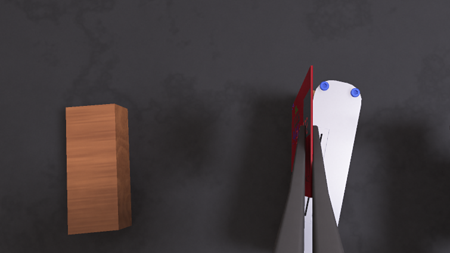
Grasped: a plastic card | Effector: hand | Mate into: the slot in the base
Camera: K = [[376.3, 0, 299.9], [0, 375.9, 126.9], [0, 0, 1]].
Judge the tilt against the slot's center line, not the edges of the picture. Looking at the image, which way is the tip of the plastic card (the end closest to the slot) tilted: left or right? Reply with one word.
left

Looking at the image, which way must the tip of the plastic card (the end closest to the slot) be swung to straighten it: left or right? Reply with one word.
right

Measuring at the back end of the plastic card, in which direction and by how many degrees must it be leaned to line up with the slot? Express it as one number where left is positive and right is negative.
+4°

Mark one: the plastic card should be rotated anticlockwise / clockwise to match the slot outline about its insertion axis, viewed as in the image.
clockwise

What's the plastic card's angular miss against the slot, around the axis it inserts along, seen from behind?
11 degrees counterclockwise

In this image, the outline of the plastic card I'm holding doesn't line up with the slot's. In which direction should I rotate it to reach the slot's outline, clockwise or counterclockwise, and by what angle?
Clockwise, 11°.

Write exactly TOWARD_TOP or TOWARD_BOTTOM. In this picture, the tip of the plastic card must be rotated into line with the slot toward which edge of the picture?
TOWARD_TOP

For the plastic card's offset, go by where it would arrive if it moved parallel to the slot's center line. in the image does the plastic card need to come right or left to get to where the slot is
right

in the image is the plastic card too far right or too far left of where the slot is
too far left

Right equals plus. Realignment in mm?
14 mm

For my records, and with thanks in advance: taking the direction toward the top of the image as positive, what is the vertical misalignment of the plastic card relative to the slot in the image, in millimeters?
+16 mm

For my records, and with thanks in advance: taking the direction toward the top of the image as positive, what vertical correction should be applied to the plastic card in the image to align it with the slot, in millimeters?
-16 mm

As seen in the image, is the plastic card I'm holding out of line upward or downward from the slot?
upward
